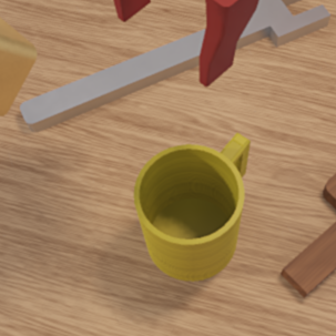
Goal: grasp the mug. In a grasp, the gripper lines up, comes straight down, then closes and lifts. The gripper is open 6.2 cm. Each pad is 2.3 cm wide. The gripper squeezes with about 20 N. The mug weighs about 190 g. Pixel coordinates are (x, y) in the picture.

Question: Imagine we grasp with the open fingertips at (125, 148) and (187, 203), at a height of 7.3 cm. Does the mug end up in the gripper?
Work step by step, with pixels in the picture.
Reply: Way in: clear.
The fingers overlap it by 1.2 cm from their tips.
Width at the pads: 0.6 cm
Once gripped, the pads press on it about 10° from head-on.
Weight: about 190 g
Center of mass: (195, 214), 3.4 cm horizontally from the middle of where it's gripped
The pads can hold that.
Answer: Yes.
